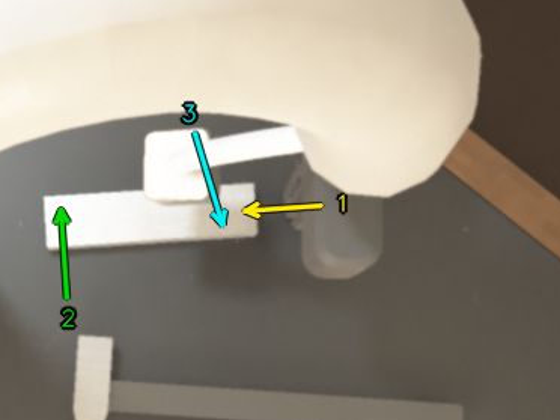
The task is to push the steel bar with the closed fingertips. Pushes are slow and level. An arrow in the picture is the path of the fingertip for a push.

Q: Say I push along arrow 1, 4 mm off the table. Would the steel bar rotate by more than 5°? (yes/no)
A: no
